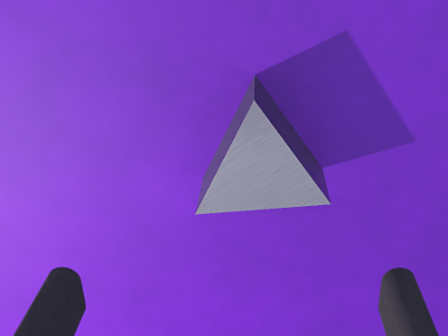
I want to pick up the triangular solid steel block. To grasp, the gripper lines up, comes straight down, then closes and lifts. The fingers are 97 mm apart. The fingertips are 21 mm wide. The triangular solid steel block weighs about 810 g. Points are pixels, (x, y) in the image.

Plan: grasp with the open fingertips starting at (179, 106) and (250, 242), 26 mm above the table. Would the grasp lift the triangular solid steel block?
No.
